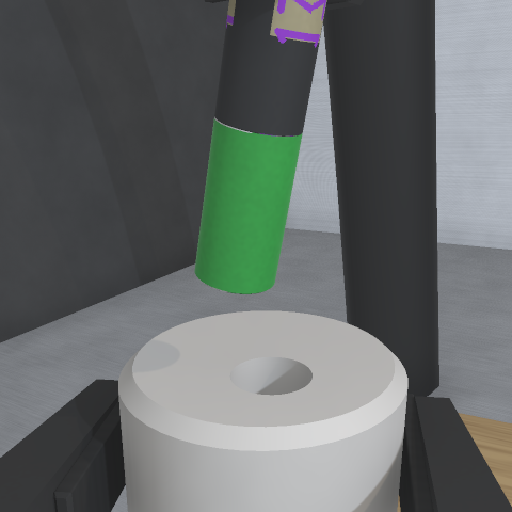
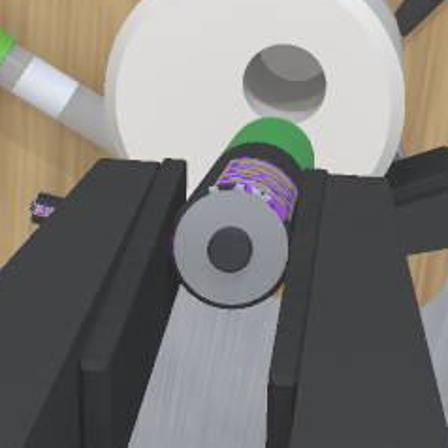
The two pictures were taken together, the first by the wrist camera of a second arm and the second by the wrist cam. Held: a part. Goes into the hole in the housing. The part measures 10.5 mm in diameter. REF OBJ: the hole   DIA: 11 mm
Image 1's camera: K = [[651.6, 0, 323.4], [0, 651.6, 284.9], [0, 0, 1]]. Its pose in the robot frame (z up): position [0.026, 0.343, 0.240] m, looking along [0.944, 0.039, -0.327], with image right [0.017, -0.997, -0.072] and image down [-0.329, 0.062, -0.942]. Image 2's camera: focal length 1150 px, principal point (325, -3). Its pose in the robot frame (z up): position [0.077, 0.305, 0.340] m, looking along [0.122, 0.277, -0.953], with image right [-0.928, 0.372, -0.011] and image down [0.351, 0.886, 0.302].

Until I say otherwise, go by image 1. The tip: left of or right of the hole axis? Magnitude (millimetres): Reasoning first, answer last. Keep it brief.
Tip at (234, 277), hole at (271, 374)
Gap along the axis ≈ 12.6 mm
Pushed straight in, it lands at (235, 364)
Its miss has a component of 35.6 px left
Scale that way ≈ 7.44 px/mm
Offset = 35.6 / 7.44 = 4.8 mm
Answer: left, 4.8 mm
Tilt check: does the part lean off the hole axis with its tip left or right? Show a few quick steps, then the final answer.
Tip at (234, 277)
30 mm back along its center line: (272, 37)
If it were straight, that would be at (232, 32)
The difference has a component of 40.6 px right
At about 8.84 px/mm, that's 40.6 / 8.84 = 4.6 mm
Its tail end leans asin(4.6 / 30) = 9° that way, so its tip points left
Answer: left
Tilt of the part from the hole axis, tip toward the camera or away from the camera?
away
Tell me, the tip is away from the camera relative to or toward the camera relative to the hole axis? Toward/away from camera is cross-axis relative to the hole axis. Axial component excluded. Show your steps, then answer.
Image 1: tip at (234, 277), hole at (271, 374)
Image 2: tip at (271, 160), hole at (284, 84)
Let g be the gap along the axis, d the offset away from image 1's camera, and s the offset to the right in image 1
s ≈ -4.8 mm
In image 1 it looks 12.6 mm out along the axis: 0.89 g + 0.46 d + 0.01 s = 12.6
In image 2 it looks 1.1 mm across the axis (right is positive): -0.71 d - 0.71 s = 1.1
Solving: g = 12.5 mm, d = 3.3 mm
Answer: away
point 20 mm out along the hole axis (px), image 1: (272, 229)
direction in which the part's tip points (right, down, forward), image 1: [-0.20, 0.89, 0.41]
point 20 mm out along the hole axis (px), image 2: (269, 134)
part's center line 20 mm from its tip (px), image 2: (256, 191)
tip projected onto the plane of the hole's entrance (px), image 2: (280, 127)
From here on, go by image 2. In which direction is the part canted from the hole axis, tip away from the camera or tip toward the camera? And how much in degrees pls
away, 11 deg
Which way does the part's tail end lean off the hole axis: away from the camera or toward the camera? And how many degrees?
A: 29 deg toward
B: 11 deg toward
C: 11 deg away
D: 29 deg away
B
